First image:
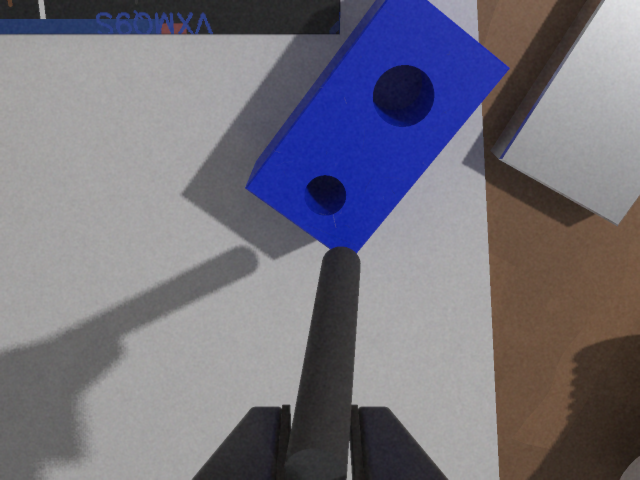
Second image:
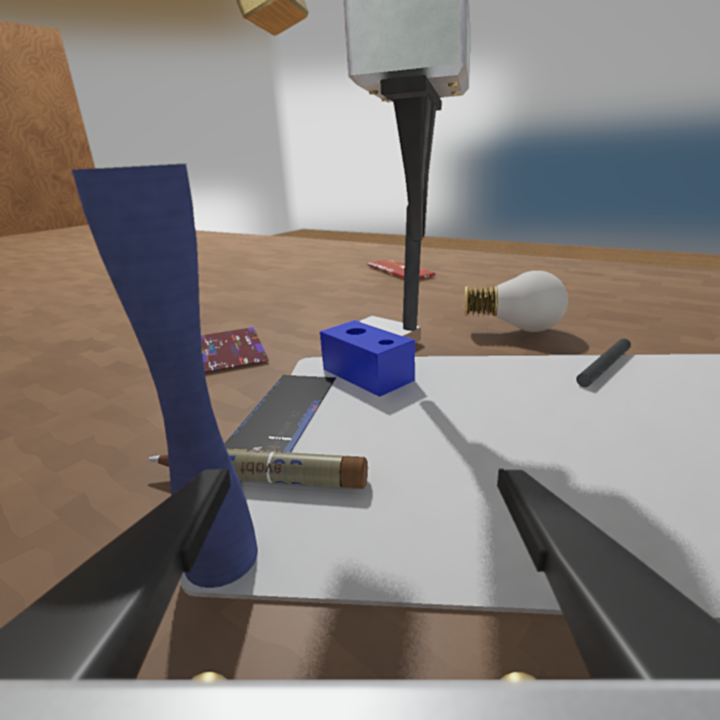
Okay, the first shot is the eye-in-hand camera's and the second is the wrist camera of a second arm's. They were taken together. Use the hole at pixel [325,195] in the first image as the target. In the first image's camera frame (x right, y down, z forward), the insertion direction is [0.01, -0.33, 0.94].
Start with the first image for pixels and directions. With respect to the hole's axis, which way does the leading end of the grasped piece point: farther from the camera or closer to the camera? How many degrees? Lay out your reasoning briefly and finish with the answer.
If it were straight, the grasped piece would be seen about 21° from end-on
It's seen about 25° from end-on
Its rear end leans 25 - 21 = 4° farther from the camera, so its leading end points closer to the camera
Answer: Closer, 4°
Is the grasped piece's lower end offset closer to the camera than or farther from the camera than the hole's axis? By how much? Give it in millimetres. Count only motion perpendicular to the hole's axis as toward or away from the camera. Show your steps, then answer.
The first image: leading end at (341, 264), hole at (325, 195)
The second image: leading end at (409, 328), hole at (386, 342)
Let g be the gap along the axis, d the offset away from the first image's camera, and s the offset to the right in the first image
s ≈ 3.8 mm
In the first image it looks 16.7 mm out along the axis: 0.27 g + 0.96 d - 0.04 s = 16.7
In the second image it looks 8.6 mm out along the axis: 0.93 g - 0.06 d + 0.36 s = 8.6
Solving: g = 8.8 mm, d = 15.1 mm
Answer: Farther, 15.1 mm
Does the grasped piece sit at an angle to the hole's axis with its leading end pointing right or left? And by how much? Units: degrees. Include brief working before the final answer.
Leading end at (341, 264)
50 mm back along its center line: (327, 377)
If it were straight, that would be at (345, 363)
The difference has a component of 18.0 px left
At about 5.48 px/mm, that's 18.0 / 5.48 = 3.3 mm
Its rear end leans asin(3.3 / 50) = 4° that way, so its leading end points right
Answer: Right, 4°
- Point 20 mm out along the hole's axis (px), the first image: (324, 220)
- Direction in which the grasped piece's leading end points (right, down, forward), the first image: [0.08, -0.38, 0.92]
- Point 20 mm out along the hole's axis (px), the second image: (385, 313)
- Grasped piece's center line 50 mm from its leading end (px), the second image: (412, 251)
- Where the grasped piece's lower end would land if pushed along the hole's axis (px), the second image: (409, 340)
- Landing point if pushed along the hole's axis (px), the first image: (340, 252)
